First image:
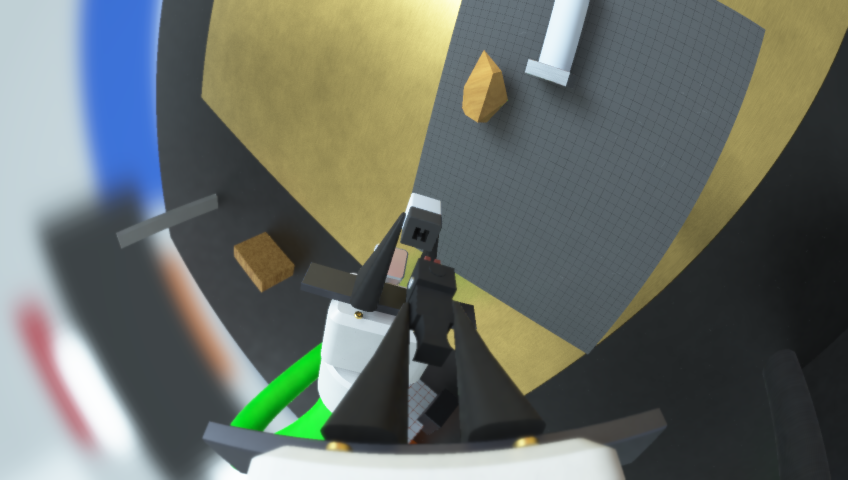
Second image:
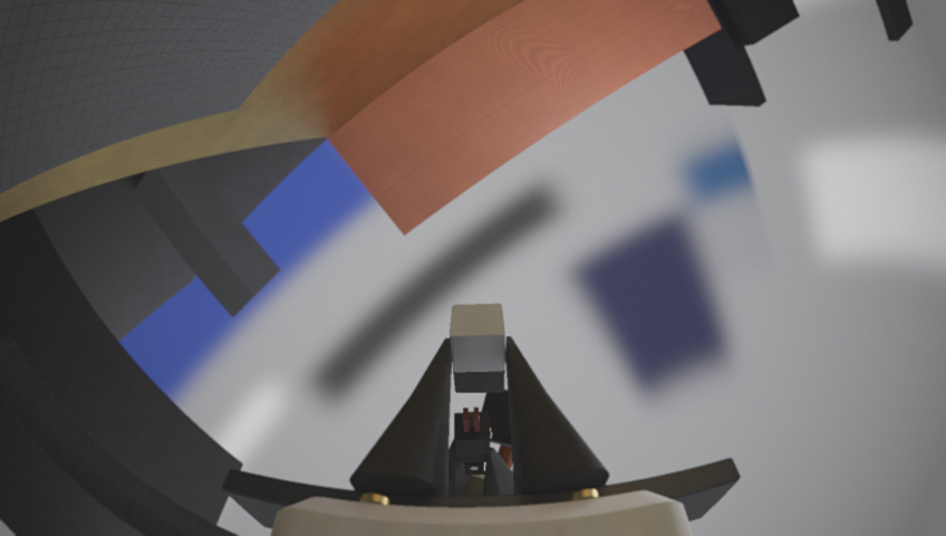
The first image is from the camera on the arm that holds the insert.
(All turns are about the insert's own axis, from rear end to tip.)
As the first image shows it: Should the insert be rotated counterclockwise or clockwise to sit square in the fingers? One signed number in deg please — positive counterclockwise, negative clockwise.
23
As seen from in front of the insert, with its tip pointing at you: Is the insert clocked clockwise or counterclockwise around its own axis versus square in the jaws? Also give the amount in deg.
counterclockwise, 23°
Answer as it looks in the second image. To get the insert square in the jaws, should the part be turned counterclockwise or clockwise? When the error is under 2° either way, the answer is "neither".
clockwise
